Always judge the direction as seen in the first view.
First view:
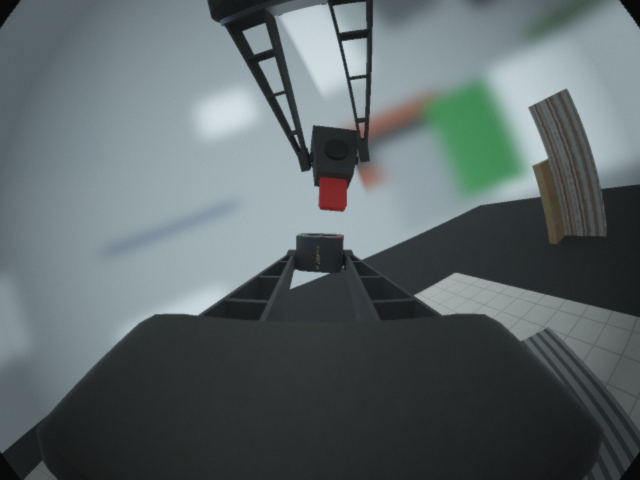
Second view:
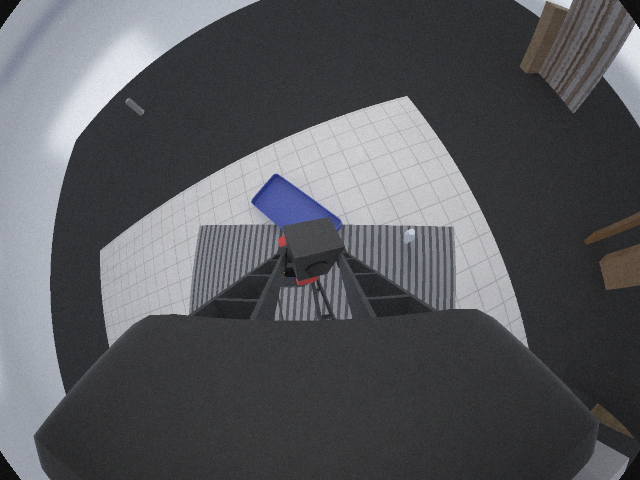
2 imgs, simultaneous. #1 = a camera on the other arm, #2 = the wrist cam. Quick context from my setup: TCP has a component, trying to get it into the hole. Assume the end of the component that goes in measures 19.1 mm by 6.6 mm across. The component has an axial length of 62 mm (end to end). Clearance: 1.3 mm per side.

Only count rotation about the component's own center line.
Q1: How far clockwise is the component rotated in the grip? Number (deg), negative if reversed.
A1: 19
